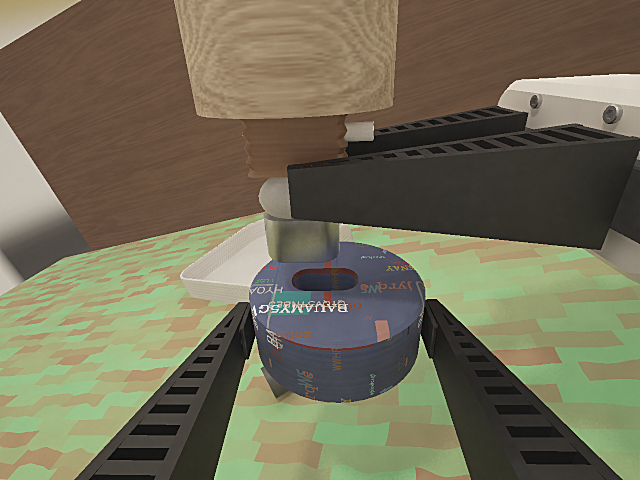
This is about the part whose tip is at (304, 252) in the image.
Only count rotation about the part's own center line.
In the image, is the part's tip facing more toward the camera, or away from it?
Away

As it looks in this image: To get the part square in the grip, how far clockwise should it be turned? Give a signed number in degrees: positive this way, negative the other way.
-8
